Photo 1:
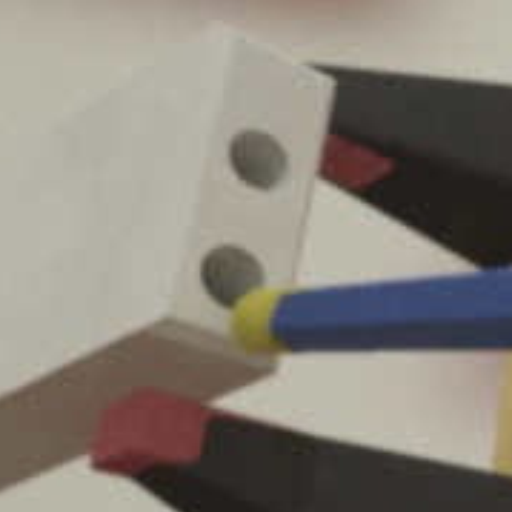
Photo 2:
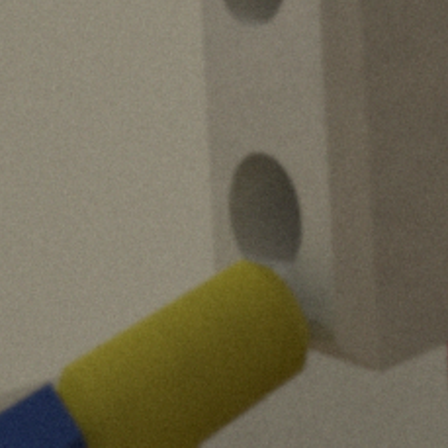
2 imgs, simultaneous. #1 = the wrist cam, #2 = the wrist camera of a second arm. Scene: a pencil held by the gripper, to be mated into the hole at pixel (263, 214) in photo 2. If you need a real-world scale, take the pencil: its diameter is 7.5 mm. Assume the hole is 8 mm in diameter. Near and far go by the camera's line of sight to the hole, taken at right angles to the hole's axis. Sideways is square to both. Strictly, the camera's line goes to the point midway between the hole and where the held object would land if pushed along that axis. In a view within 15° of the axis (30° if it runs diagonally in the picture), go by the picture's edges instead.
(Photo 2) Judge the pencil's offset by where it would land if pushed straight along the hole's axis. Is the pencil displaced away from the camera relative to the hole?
No
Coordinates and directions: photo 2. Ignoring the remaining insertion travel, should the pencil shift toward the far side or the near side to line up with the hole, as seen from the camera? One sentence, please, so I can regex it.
It should shift toward the far side.
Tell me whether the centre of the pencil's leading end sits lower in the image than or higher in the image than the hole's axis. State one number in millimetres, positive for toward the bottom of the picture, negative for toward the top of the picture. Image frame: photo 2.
6
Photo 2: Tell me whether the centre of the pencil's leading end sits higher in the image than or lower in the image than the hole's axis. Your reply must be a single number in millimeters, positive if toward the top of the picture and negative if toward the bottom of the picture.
-6
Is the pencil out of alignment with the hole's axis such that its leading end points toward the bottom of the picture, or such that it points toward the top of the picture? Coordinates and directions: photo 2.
up
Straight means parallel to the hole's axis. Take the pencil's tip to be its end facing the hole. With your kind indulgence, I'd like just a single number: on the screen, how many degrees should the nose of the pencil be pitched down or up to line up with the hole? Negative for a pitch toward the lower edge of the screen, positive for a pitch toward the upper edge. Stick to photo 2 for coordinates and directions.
-15°
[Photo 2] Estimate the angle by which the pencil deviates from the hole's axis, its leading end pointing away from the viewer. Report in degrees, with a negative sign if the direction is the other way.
-15
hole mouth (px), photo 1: (233, 277)
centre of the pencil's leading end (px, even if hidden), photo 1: (262, 322)
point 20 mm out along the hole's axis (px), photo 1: (343, 222)
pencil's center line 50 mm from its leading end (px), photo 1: (460, 311)
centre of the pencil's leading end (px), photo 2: (283, 306)
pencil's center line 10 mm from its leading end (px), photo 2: (125, 411)
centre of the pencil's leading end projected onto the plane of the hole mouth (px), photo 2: (303, 299)
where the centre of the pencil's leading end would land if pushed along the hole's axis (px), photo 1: (255, 325)
